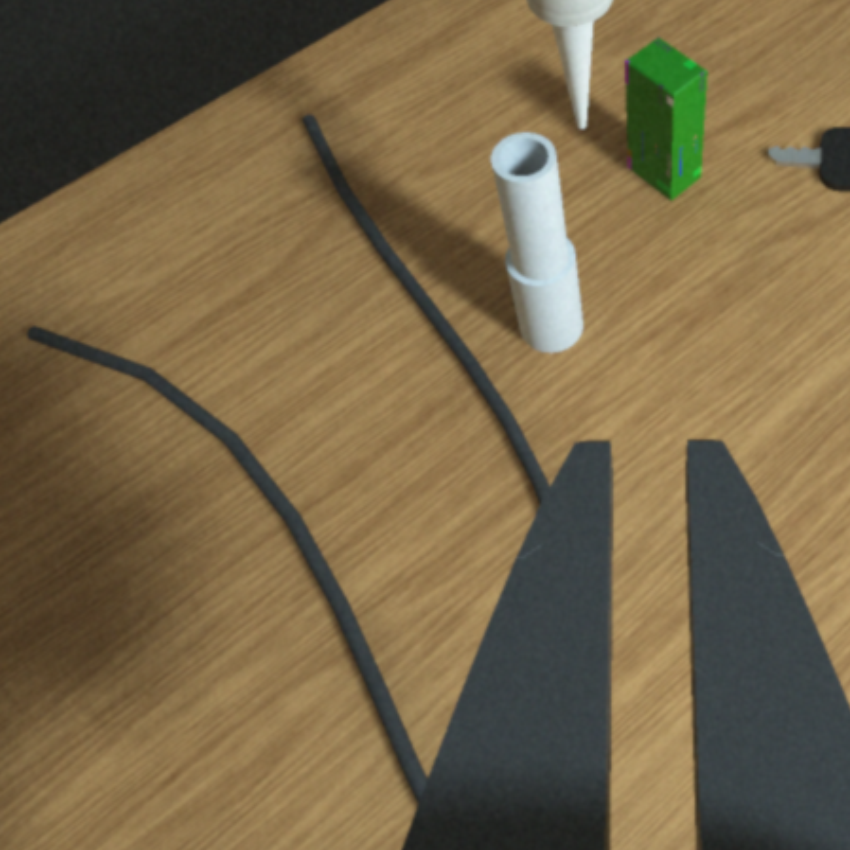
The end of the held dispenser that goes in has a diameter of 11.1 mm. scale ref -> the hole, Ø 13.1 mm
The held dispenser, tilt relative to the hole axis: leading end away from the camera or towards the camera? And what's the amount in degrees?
Away, 3 degrees

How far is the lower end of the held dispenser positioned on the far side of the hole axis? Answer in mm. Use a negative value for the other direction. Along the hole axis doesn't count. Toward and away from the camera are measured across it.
6.6

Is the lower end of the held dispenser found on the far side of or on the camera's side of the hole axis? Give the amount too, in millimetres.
Far side, 6.6 mm

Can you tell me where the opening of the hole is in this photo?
(523, 157)

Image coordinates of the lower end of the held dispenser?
(581, 125)

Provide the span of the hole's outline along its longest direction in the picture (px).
50 px

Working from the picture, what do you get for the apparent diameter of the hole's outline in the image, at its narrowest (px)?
38 px

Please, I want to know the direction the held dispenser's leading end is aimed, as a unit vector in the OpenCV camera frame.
[0.02, 0.41, 0.91]

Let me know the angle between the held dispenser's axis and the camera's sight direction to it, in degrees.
41 degrees

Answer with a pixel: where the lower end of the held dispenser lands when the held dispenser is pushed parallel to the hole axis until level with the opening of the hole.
(582, 131)
